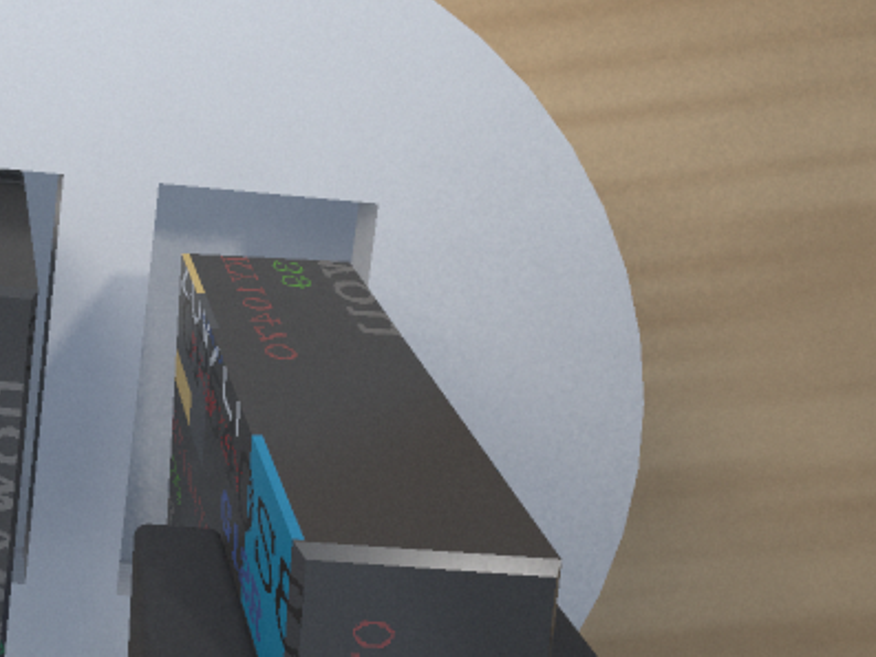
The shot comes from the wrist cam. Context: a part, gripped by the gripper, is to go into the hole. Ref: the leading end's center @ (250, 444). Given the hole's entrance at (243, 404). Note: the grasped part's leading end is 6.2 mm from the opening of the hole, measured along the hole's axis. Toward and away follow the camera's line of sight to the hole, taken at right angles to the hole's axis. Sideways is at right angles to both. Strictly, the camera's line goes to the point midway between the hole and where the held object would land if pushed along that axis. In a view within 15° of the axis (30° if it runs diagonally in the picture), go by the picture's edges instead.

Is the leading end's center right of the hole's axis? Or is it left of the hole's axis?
left

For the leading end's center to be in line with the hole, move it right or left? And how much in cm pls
0.1 cm right

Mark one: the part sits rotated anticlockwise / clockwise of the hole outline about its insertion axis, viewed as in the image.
anticlockwise

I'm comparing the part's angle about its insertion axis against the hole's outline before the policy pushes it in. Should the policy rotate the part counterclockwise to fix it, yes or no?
No.

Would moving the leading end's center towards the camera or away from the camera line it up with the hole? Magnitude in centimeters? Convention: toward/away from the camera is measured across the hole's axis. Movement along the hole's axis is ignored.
0.1 cm away

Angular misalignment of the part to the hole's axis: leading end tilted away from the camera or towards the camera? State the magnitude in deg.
1 degree towards

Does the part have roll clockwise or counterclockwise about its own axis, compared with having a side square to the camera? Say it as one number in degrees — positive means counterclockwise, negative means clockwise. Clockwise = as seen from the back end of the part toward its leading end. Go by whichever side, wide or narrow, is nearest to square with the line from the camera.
-22
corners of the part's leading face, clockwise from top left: (186, 256), (339, 263), (311, 625), (166, 614)
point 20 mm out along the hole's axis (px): (332, 607)
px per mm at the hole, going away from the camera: 10.7
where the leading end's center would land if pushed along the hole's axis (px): (229, 394)
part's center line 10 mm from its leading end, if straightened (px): (293, 546)
